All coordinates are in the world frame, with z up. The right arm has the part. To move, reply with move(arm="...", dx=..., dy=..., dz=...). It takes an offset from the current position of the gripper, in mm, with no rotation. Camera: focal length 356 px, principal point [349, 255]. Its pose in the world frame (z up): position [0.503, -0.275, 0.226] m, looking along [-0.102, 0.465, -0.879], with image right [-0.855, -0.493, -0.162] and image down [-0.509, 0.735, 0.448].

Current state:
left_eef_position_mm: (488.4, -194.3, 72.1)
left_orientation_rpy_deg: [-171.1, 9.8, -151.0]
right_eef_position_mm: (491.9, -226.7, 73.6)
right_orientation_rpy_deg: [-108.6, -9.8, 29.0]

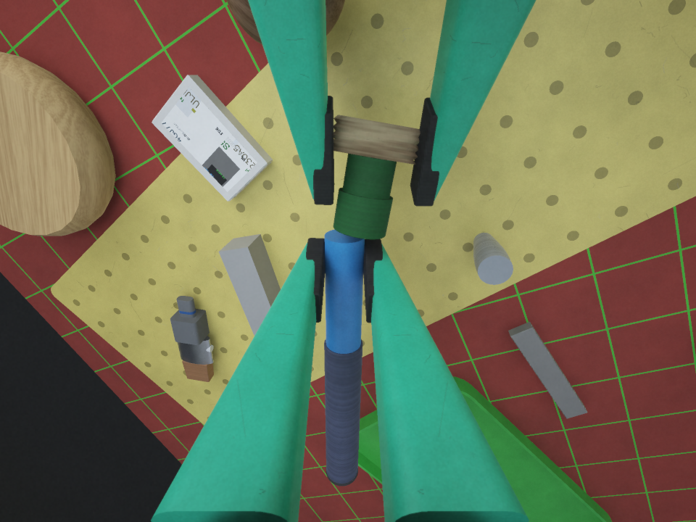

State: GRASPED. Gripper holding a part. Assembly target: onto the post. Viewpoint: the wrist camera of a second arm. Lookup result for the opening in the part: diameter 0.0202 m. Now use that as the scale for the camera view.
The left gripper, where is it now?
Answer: (488.4, -194.3, 72.1)
